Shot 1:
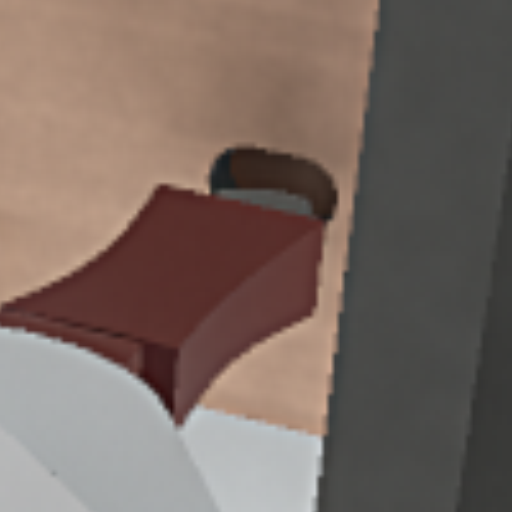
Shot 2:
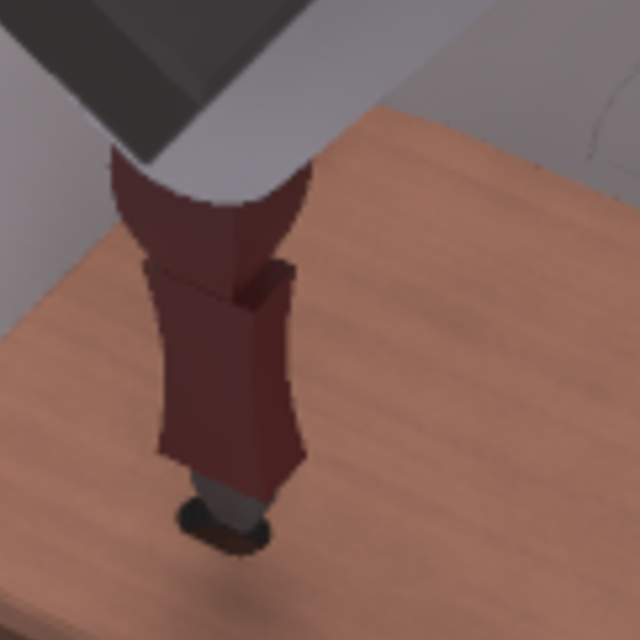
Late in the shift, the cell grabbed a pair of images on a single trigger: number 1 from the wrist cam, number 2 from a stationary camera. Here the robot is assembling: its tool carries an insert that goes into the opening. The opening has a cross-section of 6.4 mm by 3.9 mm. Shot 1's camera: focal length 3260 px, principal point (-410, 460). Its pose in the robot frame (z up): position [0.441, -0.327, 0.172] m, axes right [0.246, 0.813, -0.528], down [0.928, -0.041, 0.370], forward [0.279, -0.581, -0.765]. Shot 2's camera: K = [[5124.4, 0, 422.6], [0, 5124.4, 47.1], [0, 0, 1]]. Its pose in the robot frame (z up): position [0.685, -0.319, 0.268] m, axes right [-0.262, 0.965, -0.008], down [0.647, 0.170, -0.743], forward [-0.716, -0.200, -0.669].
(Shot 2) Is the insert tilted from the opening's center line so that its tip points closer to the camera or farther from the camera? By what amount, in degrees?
0 degrees

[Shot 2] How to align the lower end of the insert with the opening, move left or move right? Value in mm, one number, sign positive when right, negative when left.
-0.8

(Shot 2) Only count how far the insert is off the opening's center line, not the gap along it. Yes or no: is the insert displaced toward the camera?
Yes

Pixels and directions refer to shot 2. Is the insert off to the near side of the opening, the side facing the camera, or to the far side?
near
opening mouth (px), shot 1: (272, 190)
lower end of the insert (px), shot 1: (282, 209)
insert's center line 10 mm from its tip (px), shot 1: (197, 281)
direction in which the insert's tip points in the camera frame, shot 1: [0.54, -0.38, 0.75]
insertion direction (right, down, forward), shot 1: [0.53, -0.37, 0.76]
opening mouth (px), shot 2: (223, 525)
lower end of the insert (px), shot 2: (236, 517)
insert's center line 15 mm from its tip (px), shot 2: (224, 346)
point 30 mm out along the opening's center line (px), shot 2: (206, 173)
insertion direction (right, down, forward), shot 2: [0.01, 0.74, 0.67]
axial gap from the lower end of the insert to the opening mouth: 1.5 mm
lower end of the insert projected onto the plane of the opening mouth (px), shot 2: (237, 534)
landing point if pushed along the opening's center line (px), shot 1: (294, 199)
